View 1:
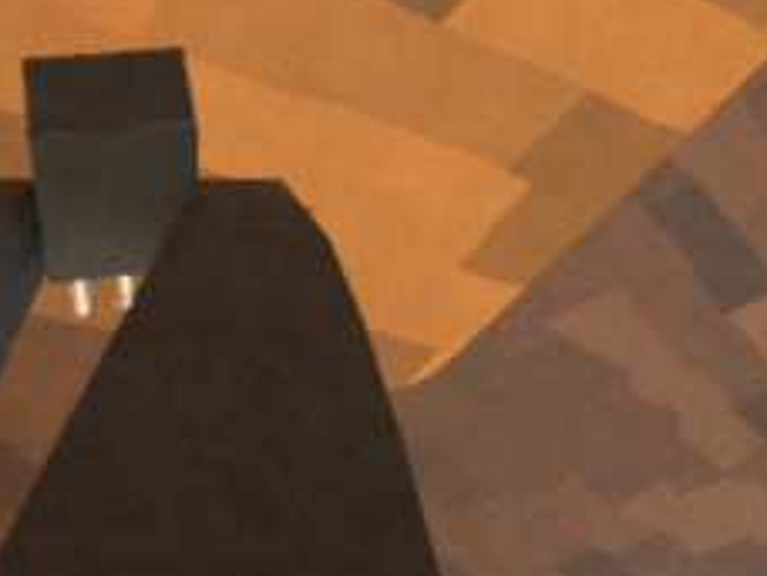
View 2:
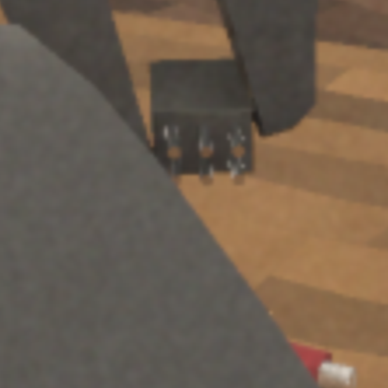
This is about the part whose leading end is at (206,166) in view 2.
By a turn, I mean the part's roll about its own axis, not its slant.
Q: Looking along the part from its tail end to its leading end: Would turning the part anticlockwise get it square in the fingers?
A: no
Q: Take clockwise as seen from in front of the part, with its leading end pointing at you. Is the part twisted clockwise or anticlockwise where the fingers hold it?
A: clockwise
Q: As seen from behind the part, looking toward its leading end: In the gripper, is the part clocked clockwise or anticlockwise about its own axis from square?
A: anticlockwise
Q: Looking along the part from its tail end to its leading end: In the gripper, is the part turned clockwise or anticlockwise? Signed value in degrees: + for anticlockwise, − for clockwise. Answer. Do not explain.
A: 13
